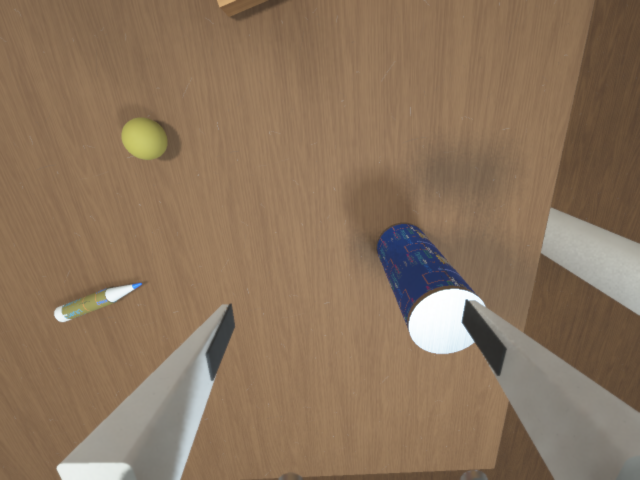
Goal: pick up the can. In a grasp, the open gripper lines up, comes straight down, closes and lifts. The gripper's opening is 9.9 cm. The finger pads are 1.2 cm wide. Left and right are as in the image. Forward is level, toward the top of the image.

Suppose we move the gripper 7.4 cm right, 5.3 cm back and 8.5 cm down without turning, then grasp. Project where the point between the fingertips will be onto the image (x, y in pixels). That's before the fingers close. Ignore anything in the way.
[436, 304]

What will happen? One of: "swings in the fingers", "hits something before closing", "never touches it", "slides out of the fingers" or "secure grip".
secure grip

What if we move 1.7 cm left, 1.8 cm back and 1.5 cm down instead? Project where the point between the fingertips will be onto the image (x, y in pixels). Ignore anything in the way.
[310, 325]

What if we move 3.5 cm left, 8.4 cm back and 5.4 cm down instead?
[286, 367]

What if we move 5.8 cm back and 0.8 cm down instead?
[342, 397]

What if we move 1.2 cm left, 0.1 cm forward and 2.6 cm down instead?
[320, 281]

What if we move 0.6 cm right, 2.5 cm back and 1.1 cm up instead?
[361, 377]

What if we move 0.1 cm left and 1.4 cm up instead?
[347, 333]

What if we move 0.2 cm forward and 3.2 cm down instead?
[343, 273]

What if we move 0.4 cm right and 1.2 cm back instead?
[356, 334]
